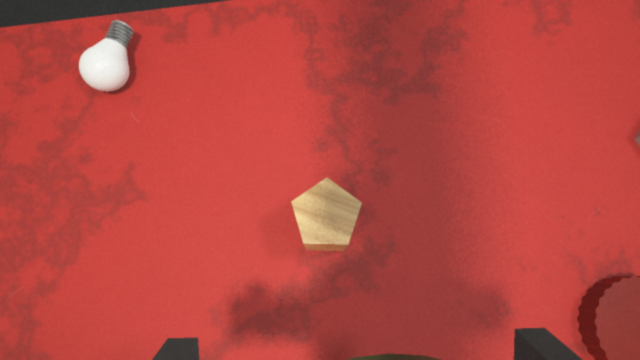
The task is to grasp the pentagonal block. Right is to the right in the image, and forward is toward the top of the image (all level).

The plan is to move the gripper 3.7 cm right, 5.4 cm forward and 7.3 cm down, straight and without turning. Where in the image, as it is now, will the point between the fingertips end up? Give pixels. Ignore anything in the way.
(415, 211)

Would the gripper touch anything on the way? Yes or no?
Yes

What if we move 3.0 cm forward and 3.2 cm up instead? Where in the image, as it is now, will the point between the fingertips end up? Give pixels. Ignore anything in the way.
(364, 239)

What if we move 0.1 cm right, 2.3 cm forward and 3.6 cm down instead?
(349, 272)

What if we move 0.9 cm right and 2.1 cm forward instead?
(383, 279)
